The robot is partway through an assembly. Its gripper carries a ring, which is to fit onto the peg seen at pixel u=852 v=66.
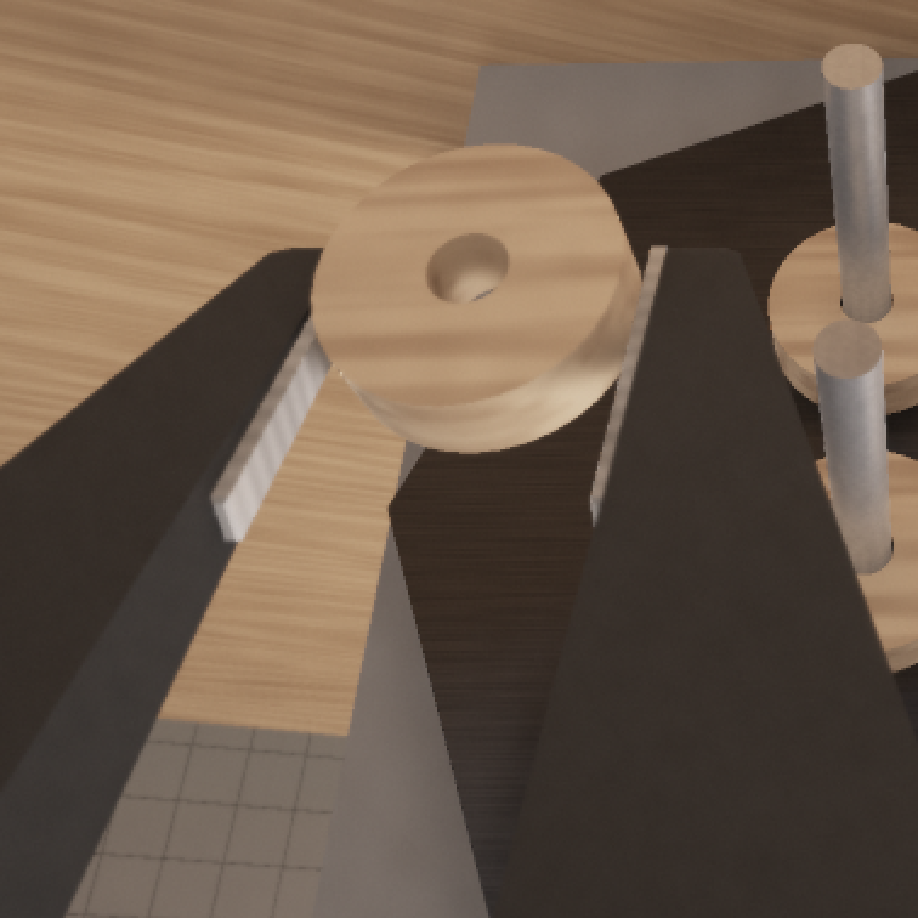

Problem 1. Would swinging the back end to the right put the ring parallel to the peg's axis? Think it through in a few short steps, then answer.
Leading end at (497, 320)
10 mm back along its center line: (459, 254)
If it were straight, that would be at (466, 253)
The difference has a component of 7.3 px to the left
At about 12.98 px/mm, that's 7.3 / 12.98 = 0.6 mm
Its back end leans asin(0.6 / 10) = 3° that way, so its leading end points to the right
Final answer: Yes

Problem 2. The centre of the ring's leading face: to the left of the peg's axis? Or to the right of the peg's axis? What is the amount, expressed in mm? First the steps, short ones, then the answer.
Leading end at (497, 320), peg at (852, 66)
Gap along the axis ≈ 9.5 mm
Pushed straight on, it lands at (523, 376)
Its miss has a component of 385.8 px to the left
Scale that way ≈ 10.44 px/mm
Offset = 385.8 / 10.44 = 37.0 mm
Final answer: 37.0 mm left

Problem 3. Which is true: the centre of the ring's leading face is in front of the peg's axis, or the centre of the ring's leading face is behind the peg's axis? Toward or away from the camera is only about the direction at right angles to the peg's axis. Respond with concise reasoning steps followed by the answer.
Leading end at (497, 320), peg at (852, 66)
Gap along the axis ≈ 9.5 mm
Pushed straight on, it lands at (523, 376)
Its miss has a component of 235.6 px toward the viewer
Scale that way ≈ 8.3 px/mm
Offset = 235.6 / 8.3 = 28.4 mm
Final answer: In front

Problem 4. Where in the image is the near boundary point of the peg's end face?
(859, 88)

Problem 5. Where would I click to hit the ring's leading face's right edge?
(642, 284)

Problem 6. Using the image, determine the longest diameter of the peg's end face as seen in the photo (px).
61

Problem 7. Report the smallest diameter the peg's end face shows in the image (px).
46

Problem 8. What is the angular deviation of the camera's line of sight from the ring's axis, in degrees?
37
